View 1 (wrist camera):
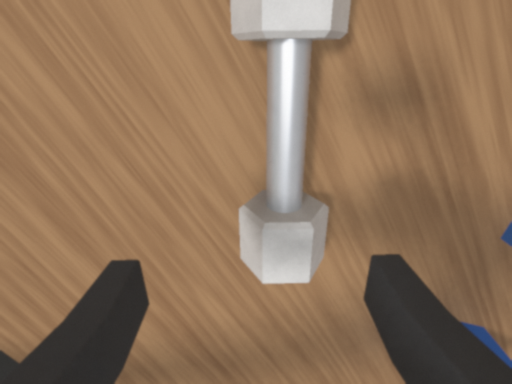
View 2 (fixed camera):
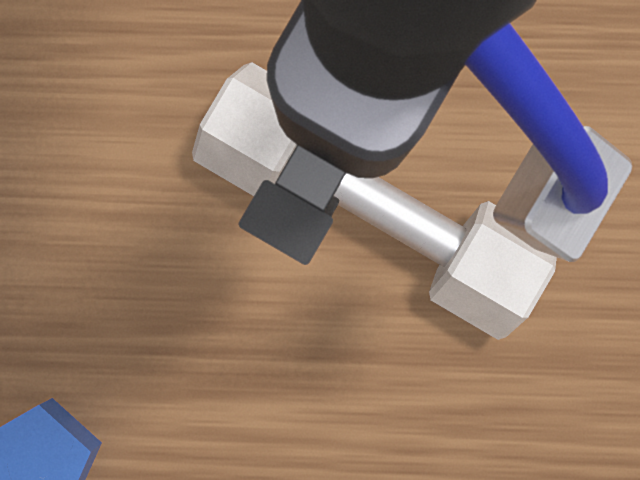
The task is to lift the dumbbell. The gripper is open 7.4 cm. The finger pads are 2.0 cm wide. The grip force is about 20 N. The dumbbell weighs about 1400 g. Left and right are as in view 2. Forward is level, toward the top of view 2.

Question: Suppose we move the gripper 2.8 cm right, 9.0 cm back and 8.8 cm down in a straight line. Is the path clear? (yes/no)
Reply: no
